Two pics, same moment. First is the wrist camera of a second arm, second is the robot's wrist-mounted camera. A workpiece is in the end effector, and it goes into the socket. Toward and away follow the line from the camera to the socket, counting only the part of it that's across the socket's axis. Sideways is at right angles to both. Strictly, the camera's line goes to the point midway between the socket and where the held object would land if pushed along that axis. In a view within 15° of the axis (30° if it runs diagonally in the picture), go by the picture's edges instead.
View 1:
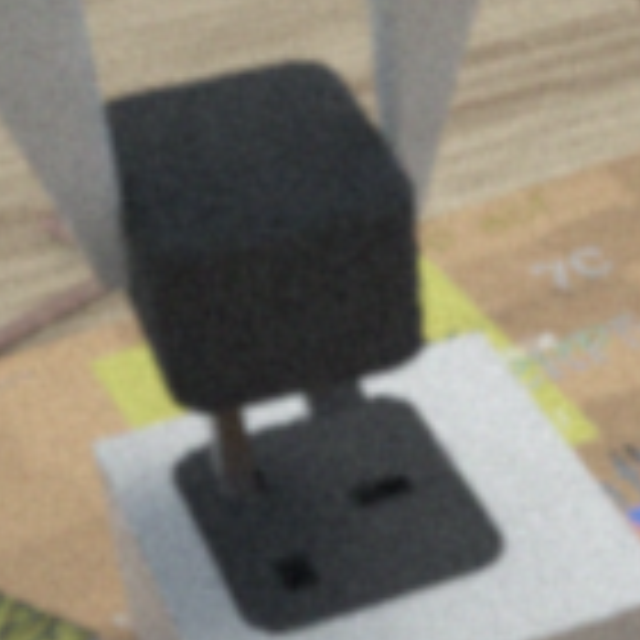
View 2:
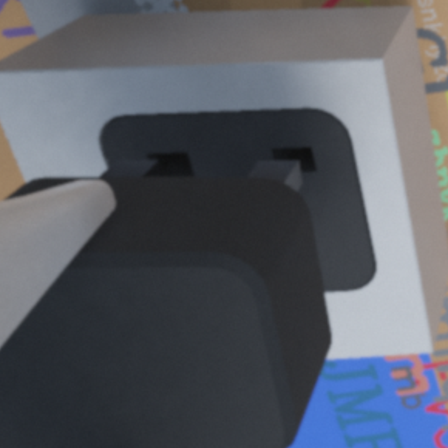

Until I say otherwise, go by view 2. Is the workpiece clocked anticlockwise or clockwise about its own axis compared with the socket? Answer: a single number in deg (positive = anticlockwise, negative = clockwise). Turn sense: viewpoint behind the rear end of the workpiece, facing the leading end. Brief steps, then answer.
Across its leading end, its midline runs from (137, 221) to (310, 221)
Matched to the socket, that would run from (138, 225) to (309, 217)
So it's rolled about 3° clockwise
Answer: -3
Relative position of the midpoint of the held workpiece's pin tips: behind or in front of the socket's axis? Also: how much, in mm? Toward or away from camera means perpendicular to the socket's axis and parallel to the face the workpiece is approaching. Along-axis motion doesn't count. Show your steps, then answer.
View 2: leading end at (224, 221), socket at (246, 209)
View 1: leading end at (282, 420), socket at (334, 505)
Let g be the gap along the axis, d the offset away from view 2's camera, and s the offset to the right in view 2
s ≈ -1.7 mm
In view 2 it looks 3.6 mm out along the axis: 0.52 g + 0.85 d + 0.01 s = 3.6
In view 1 it looks 12.5 mm out along the axis: 0.76 g - 0.28 d + 0.59 s = 12.5
Solving: g = 15.8 mm, d = -5.4 mm
Answer: in front, 5.4 mm
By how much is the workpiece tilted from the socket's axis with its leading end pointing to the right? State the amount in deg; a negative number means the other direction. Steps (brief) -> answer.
Leading end at (224, 221)
30 mm back along its center line: (156, 315)
If it were straight, that would be at (156, 315)
The difference has a component of 0.0 px to the right
At about 7.8 px/mm, that's 0.0 / 7.8 = 0.0 mm
Its rear end leans asin(0.0 / 30) = 0° that way
Answer: 0
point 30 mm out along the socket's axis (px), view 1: (314, 335)
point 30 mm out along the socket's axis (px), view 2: (189, 290)
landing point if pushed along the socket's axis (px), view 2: (251, 183)
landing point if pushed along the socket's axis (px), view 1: (294, 506)
